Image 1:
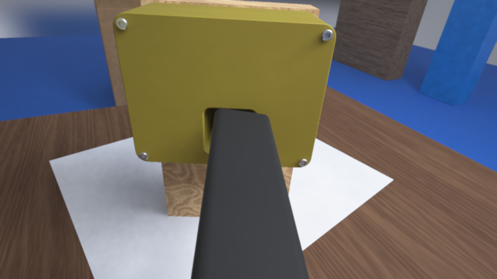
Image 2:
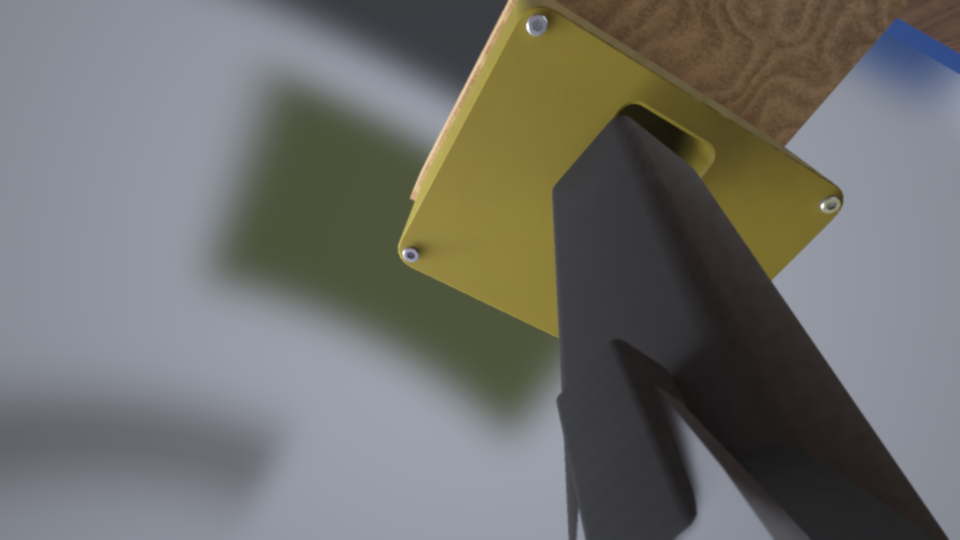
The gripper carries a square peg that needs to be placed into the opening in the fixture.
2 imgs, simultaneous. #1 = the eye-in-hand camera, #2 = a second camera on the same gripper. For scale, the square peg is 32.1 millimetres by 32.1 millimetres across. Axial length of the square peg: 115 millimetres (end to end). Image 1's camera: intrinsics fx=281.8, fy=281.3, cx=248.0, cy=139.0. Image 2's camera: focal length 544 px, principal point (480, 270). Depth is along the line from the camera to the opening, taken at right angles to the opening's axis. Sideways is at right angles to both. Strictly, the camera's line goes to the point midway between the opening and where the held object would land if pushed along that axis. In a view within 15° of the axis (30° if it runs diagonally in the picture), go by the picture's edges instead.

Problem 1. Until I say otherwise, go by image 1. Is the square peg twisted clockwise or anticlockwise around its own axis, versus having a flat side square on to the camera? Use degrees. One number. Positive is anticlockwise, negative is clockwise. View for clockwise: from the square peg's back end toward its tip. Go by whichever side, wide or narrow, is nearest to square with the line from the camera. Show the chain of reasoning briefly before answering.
Across its tip, its midline runs from (212, 132) to (265, 139)
Square to the camera, that would run from (212, 136) to (265, 134)
So it's rolled about 11° clockwise
Answer: -11
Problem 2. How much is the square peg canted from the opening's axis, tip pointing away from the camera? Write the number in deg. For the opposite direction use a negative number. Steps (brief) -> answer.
Tip at (239, 135)
50 mm back along its center line: (240, 189)
If it were straight, that would be at (236, 191)
The difference has a component of 2.0 px nearer to the camera
At about 1.72 px/mm, that's 2.0 / 1.72 = 1.2 mm
Its back end leans asin(1.2 / 50) = 1° that way, so its tip points further from the camera
Answer: 1
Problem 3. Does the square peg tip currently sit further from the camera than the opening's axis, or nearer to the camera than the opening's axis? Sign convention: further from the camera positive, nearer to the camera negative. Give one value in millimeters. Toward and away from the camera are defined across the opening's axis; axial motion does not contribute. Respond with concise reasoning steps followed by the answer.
Image 1: tip at (239, 135), opening at (229, 132)
Image 2: tip at (623, 186), opening at (641, 171)
Let g be the gap along the axis, d the offset away from image 1's camera, and s the offset to the right in image 1
s ≈ 5.8 mm
In image 1 it looks 1.1 mm out along the axis: 0.49 g + 0.87 d - 0.03 s = 1.1
In image 2 it looks 1.1 mm out along the axis: 0.41 g - 0.38 d - 0.83 s = 1.1
Solving: g = 10.4 mm, d = -4.4 mm
Answer: -4.4
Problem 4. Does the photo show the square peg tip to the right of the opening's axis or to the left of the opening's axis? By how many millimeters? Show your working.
Tip at (239, 135), opening at (229, 132)
Gap along the axis ≈ 10.3 mm
Pushed straight in, it lands at (239, 127)
Its miss has a component of 9.2 px to the right
Scale that way ≈ 1.58 px/mm
Offset = 9.2 / 1.58 = 5.8 mm
Answer: Right, 5.8 mm
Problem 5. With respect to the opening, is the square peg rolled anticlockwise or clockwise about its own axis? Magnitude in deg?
Clockwise, 7°
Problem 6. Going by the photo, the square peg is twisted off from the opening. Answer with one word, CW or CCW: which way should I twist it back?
CCW
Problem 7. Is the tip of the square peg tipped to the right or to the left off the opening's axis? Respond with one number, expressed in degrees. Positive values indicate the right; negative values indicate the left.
-2
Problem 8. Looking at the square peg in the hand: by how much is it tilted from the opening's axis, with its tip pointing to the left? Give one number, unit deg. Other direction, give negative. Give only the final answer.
2
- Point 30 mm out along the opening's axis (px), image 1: (227, 159)
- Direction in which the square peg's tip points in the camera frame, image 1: [-0.04, -0.49, 0.87]
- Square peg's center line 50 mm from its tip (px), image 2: (653, 274)
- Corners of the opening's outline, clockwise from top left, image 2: (630, 98), (718, 152), (651, 235), (568, 189)
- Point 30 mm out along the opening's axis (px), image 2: (664, 212)
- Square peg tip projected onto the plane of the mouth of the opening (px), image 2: (617, 173)
